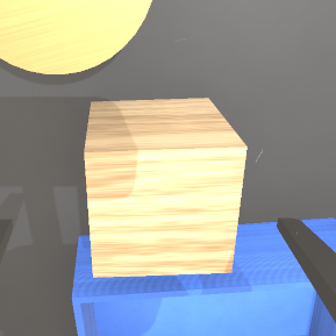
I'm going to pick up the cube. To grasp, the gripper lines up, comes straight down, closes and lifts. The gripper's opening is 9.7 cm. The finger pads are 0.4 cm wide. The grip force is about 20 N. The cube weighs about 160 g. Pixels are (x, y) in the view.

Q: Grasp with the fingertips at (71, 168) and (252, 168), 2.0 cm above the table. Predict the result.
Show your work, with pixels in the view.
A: Way in: clear.
The fingers overlap it by 4.5 cm from their tips.
Width at the pads: 6.4 cm
Once gripped, the pads press on it head-on.
Weight: about 160 g
Center of mass: (155, 180), 0.1 cm horizontally from the middle of where it's gripped
The pads can hold that.
Answer: It's held firmly, and lifts cleanly.
